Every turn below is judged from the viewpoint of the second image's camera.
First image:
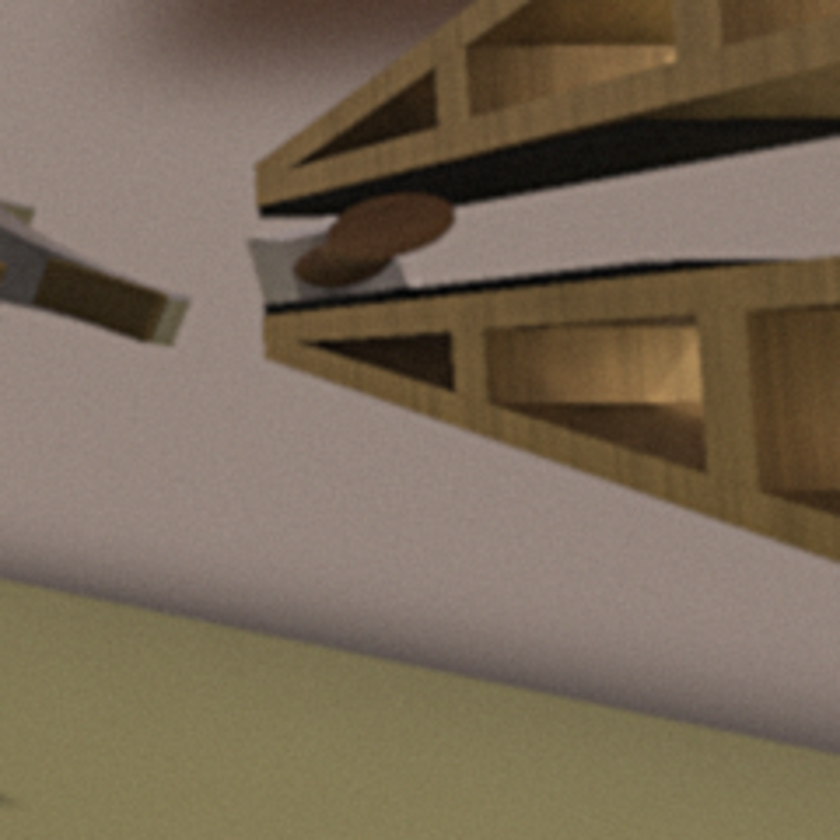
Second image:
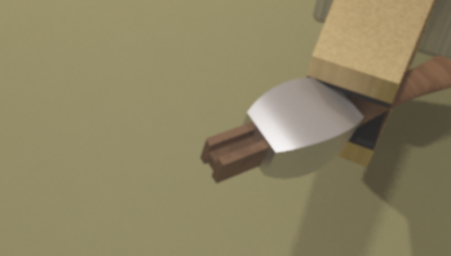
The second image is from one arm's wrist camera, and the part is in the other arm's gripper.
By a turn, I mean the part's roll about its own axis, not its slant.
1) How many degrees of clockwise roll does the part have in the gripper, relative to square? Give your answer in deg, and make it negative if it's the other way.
11
